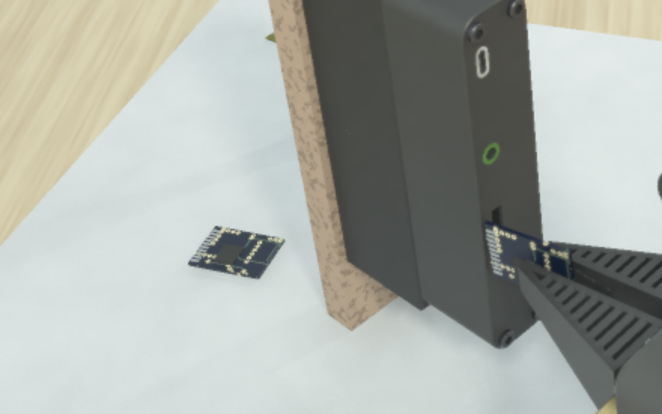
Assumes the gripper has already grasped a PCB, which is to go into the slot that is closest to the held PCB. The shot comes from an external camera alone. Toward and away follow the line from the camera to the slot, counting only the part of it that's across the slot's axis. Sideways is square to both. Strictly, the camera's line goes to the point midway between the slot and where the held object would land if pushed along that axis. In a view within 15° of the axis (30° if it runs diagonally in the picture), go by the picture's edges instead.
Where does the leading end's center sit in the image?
[489, 247]
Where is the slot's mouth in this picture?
[499, 237]
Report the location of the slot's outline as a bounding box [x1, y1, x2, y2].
[492, 206, 505, 268]
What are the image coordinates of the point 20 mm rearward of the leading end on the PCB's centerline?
[541, 267]
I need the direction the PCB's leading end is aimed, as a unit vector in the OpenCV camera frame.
[-0.85, -0.23, 0.48]
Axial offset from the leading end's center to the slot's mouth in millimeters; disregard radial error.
0.7 mm
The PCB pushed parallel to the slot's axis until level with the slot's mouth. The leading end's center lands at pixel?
[488, 247]
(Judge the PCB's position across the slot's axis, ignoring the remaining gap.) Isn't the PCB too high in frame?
No
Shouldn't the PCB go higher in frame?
Yes
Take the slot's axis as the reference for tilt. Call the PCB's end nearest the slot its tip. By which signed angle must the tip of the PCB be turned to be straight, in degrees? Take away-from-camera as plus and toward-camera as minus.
+4°
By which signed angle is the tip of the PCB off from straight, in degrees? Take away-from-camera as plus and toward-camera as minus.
-4°
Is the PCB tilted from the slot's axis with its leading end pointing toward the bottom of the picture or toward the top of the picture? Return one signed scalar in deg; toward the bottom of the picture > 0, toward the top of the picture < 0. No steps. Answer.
10
